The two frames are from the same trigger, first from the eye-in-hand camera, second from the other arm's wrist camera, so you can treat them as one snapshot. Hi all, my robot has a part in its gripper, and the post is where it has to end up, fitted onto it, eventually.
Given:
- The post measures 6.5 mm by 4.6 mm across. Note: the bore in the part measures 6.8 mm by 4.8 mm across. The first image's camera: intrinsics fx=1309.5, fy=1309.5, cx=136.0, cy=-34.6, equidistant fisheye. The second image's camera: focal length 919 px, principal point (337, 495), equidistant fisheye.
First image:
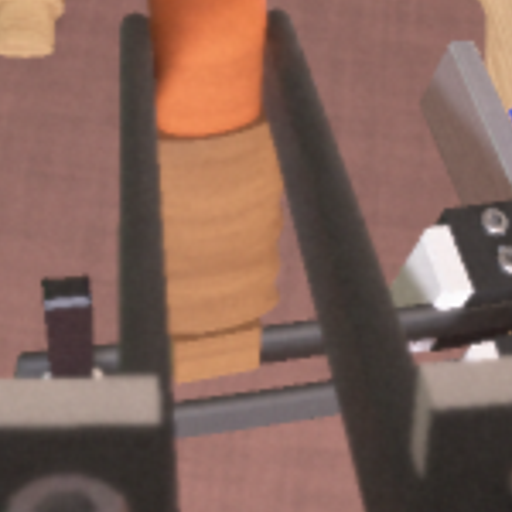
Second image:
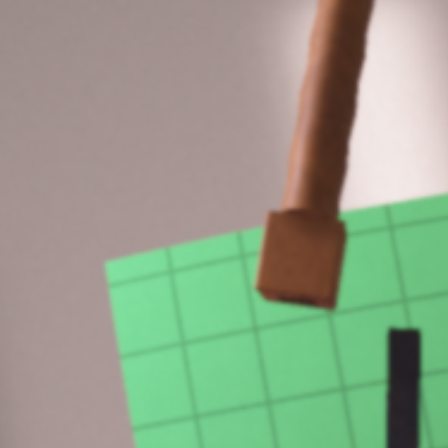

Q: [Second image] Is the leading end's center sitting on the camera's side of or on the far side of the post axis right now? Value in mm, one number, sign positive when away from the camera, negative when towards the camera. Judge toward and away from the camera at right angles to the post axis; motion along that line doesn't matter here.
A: -16.4

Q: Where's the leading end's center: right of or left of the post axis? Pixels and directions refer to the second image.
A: left

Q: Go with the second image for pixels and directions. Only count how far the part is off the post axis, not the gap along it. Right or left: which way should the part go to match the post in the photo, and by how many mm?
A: Right, 13.6 mm

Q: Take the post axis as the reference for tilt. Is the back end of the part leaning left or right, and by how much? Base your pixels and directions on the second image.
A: Right, 8°

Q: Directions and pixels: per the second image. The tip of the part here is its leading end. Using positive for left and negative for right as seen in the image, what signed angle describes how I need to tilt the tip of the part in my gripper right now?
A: -8°

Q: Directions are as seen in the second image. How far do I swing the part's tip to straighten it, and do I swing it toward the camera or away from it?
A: 2°, away from the camera

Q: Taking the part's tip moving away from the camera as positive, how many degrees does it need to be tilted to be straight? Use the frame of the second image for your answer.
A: 2°

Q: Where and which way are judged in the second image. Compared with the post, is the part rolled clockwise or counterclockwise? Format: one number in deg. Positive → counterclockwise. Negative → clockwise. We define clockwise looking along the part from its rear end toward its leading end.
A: +2

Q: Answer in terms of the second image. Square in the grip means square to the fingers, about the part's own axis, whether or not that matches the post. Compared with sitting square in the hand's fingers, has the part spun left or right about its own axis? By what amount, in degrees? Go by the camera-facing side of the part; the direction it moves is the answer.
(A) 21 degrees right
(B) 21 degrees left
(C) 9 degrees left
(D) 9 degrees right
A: D
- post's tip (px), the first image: (66, 288)
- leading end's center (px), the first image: (210, 349)
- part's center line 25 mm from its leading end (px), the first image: (210, 227)
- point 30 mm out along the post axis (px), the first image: (59, 162)
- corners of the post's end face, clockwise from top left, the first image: (42, 277), (87, 273), (91, 300), (45, 304)
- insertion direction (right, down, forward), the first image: [-0.02, 0.68, 0.73]
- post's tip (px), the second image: (404, 328)
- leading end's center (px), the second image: (296, 301)
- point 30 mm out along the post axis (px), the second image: (406, 114)
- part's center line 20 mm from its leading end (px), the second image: (322, 139)
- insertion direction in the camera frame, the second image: [-0.01, 0.99, 0.13]
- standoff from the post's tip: 2.2 mm
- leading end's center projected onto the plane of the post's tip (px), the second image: (296, 319)
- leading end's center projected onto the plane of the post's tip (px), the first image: (209, 356)
